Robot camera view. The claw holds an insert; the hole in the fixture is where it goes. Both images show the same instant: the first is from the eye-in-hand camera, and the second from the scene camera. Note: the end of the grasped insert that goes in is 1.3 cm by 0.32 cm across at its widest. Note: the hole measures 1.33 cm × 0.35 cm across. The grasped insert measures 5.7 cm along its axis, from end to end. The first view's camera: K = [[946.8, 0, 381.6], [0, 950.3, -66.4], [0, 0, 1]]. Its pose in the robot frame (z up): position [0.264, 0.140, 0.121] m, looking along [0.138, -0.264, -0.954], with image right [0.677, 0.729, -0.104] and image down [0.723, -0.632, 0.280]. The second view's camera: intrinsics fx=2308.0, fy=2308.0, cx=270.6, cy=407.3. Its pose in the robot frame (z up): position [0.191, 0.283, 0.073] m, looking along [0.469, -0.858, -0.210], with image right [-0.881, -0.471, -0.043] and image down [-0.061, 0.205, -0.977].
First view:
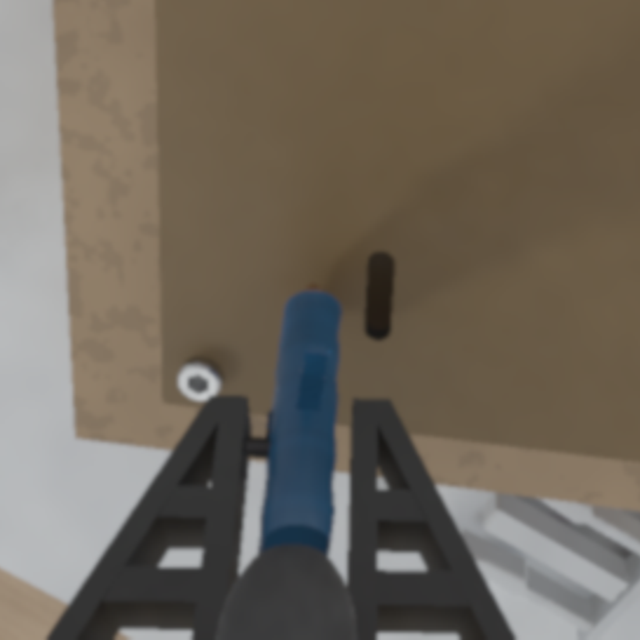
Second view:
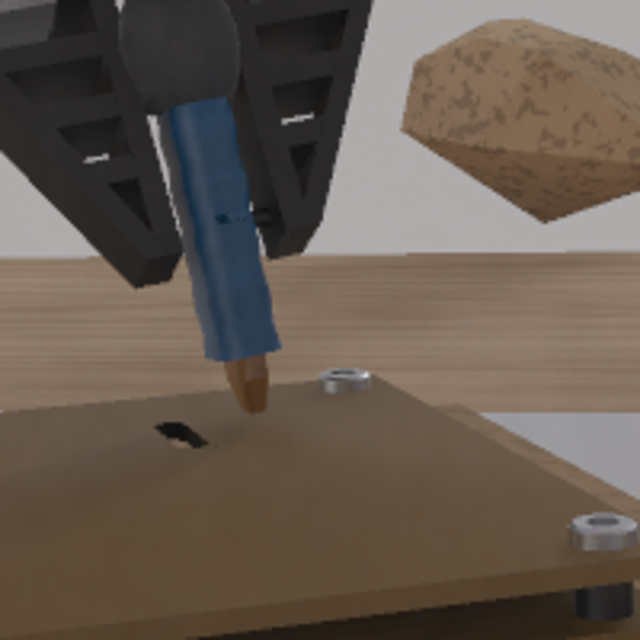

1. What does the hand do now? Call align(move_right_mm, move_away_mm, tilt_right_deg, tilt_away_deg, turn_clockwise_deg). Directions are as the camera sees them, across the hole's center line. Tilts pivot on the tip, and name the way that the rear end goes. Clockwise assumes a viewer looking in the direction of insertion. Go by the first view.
align(8.2, -2.1, -8, -9, -6)

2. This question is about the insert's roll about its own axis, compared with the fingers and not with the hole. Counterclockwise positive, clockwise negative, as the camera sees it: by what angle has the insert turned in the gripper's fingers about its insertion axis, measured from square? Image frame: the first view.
-6°

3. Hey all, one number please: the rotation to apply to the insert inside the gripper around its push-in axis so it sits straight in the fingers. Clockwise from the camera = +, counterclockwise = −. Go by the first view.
-6°

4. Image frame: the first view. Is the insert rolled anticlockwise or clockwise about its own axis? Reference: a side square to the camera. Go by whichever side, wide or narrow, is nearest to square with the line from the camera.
clockwise
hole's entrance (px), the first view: (379, 296)
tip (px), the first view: (310, 303)
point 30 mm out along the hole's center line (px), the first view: (346, 498)
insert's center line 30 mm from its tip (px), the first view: (293, 548)
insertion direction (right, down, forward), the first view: [0.10, -0.28, 0.95]
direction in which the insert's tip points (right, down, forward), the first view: [-0.01, -0.44, 0.90]
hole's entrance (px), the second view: (180, 435)
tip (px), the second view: (254, 410)
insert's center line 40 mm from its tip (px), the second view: (176, 39)
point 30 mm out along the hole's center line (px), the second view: (165, 150)
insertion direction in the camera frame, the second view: [0.04, 0.98, 0.21]
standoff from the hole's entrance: 1.6 mm
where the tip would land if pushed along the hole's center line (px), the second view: (255, 425)
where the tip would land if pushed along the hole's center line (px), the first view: (313, 295)

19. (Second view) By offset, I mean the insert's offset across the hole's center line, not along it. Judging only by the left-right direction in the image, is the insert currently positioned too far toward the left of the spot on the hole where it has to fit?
No
